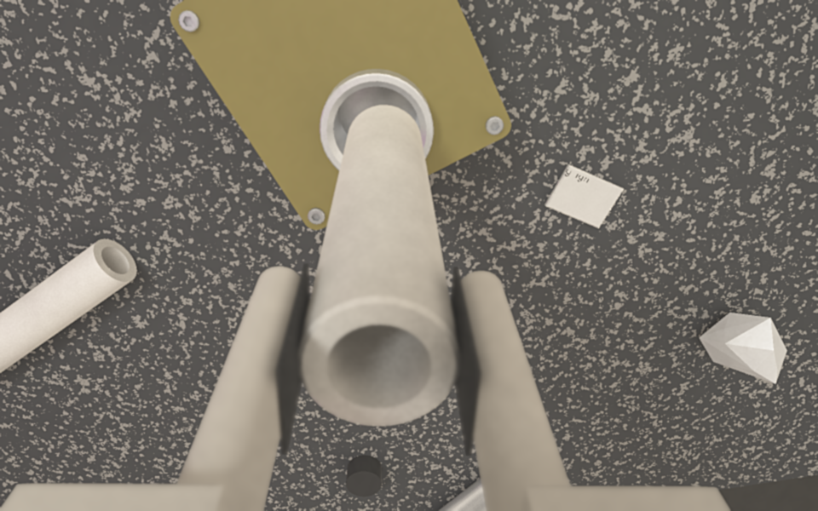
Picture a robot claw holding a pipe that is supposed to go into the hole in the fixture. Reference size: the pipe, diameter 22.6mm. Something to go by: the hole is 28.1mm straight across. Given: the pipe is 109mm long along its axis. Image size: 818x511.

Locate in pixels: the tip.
(384,142)

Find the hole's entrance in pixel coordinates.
(376,132)

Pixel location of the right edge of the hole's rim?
(420,134)

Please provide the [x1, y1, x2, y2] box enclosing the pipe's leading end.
[347, 105, 421, 177]

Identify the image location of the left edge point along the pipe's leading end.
(347,140)

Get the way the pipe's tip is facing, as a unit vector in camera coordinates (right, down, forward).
[-0.03, -0.46, 0.89]

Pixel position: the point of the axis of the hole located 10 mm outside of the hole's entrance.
(376,141)

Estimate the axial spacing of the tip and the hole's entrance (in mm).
11 mm

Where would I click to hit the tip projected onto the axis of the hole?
(376,142)

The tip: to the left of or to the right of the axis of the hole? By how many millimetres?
Right, 3 mm

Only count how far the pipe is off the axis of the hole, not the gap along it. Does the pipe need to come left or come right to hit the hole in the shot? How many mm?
Left, 3 mm

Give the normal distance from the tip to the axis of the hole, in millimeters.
3 mm
